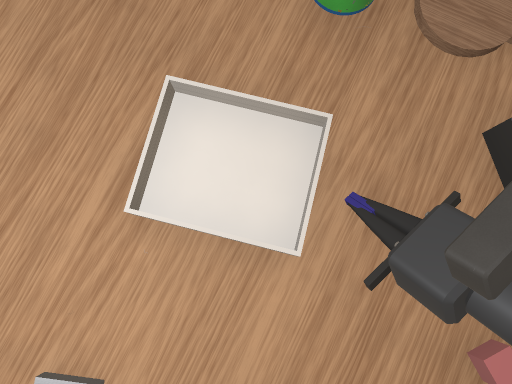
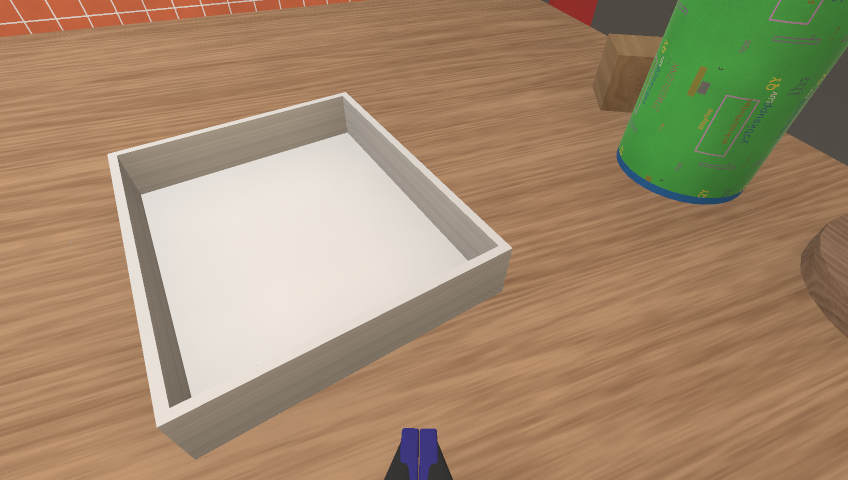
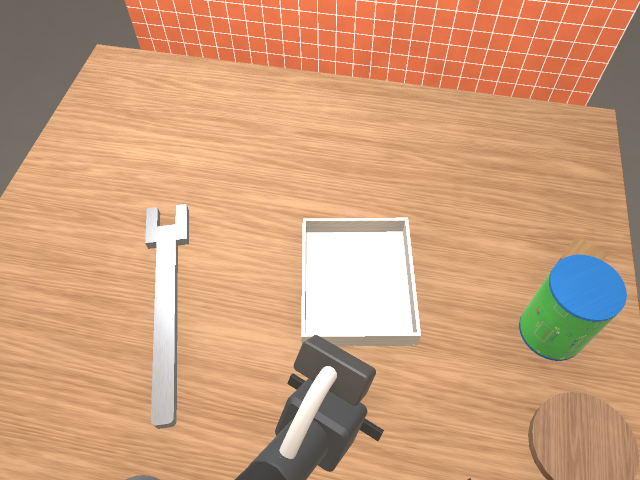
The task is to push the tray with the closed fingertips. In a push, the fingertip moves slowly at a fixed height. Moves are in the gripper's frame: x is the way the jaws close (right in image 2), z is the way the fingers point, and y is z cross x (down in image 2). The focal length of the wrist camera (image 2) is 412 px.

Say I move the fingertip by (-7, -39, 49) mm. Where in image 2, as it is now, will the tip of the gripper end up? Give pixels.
(404, 291)

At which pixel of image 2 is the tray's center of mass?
(296, 227)

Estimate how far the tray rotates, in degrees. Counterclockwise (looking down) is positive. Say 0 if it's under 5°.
9
